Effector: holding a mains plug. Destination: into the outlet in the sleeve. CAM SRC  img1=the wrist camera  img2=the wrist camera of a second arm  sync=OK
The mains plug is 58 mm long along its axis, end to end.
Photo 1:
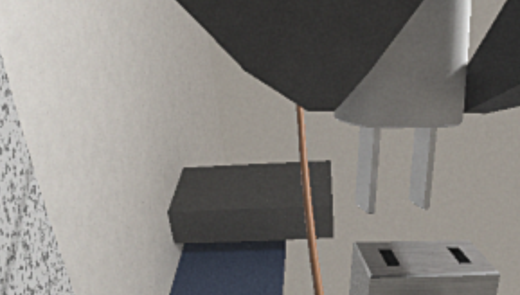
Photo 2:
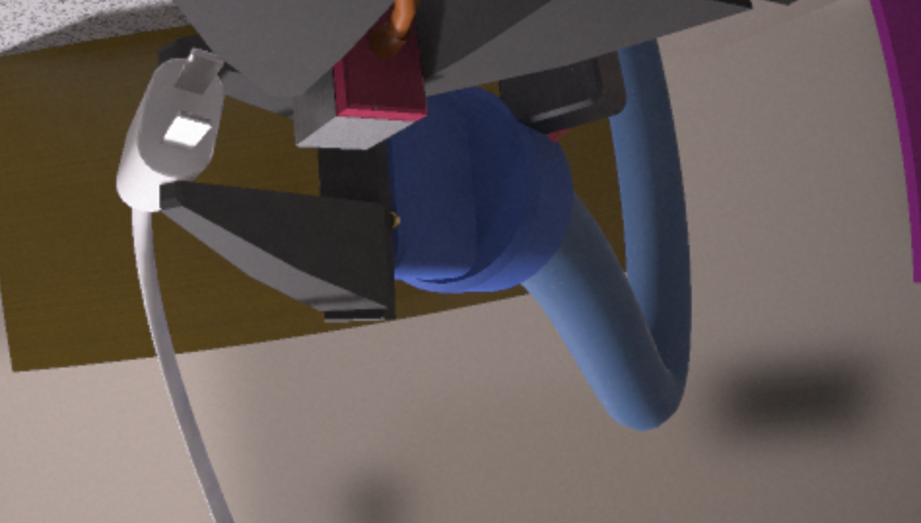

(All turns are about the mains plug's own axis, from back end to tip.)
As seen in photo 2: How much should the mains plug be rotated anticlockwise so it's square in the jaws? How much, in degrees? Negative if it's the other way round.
13

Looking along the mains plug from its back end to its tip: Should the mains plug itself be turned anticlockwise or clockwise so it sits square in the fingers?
Clockwise

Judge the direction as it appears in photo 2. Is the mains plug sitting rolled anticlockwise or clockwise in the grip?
Clockwise

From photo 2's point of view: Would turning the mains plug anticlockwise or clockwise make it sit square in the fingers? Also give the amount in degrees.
Anticlockwise, 13°
